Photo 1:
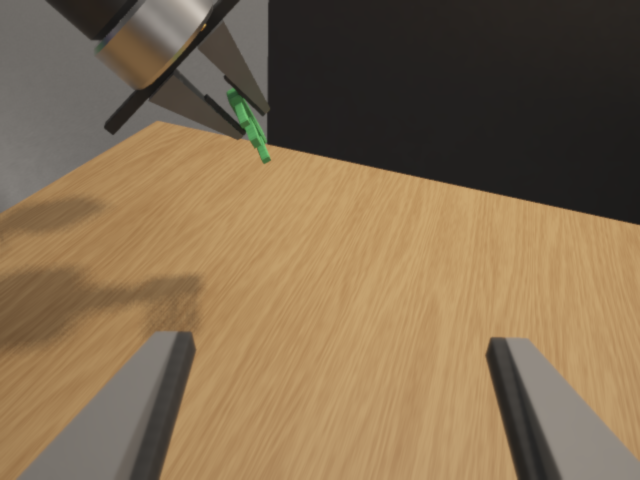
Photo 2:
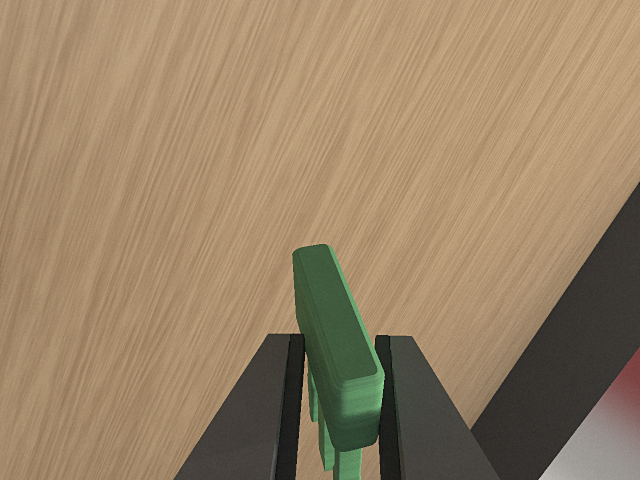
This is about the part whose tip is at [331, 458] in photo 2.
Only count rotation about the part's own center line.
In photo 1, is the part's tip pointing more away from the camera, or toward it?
toward

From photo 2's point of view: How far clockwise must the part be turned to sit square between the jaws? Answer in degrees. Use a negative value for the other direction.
16.0

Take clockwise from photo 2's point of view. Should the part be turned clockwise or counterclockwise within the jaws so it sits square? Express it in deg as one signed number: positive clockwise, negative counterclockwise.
16.0

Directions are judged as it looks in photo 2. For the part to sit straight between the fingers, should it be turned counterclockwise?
no
